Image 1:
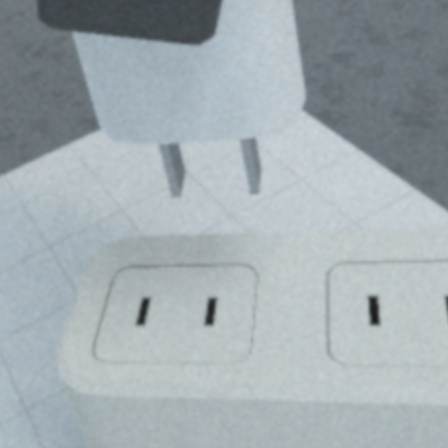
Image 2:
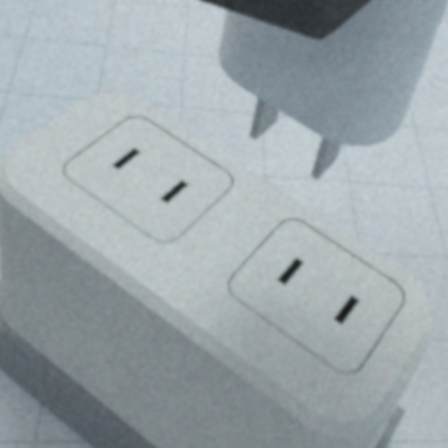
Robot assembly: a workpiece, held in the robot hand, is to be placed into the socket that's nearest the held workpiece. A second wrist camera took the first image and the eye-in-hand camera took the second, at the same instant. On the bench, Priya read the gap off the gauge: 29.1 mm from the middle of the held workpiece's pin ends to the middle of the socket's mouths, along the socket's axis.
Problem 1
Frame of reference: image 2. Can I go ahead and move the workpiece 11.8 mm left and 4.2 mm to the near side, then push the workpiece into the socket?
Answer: Not yet. That move goes the wrong way. Shift the workpiece 11.8 mm right and 4.2 mm to the near side. Then slide it straight in.

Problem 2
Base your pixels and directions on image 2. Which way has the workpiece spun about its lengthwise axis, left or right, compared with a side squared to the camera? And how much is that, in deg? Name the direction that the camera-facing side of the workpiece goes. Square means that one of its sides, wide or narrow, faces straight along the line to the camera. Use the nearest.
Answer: 22.9° left
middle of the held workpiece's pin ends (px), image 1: (217, 184)
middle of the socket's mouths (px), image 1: (176, 311)
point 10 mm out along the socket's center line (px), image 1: (166, 271)
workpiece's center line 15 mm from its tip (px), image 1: (201, 109)
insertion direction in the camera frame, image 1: [0.21, 0.86, 0.46]
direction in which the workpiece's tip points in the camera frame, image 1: [0.21, 0.86, 0.46]
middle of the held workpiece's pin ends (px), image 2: (292, 149)
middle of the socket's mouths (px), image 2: (318, 290)
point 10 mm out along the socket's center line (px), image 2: (329, 257)
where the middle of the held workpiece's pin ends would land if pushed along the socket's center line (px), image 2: (264, 252)
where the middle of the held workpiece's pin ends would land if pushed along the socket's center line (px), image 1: (245, 311)

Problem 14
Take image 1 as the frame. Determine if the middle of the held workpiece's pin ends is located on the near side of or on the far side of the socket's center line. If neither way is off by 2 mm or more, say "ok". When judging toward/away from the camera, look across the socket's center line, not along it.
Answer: near side

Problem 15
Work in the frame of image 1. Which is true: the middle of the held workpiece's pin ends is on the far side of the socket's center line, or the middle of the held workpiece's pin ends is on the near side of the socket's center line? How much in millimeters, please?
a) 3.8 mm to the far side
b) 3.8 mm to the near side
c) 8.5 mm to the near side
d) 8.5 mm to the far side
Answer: b
